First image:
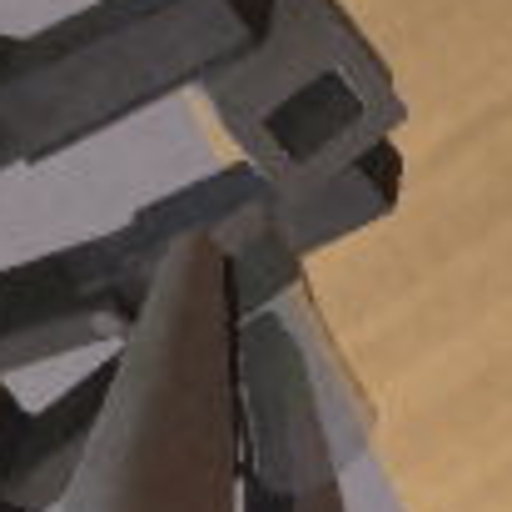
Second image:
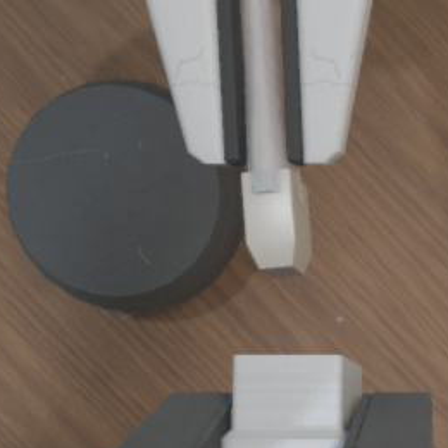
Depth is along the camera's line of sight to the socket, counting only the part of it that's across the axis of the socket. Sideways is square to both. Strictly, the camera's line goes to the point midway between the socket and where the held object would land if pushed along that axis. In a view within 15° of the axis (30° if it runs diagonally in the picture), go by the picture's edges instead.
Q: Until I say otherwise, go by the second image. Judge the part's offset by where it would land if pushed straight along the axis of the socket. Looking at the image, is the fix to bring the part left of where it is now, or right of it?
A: The fix is to bring it right.
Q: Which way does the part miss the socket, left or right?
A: left
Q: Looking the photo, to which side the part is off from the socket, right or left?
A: Left
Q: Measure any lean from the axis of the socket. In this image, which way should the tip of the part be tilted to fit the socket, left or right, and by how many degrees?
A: Left, 5 degrees
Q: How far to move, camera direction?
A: 15 mm away from the camera.
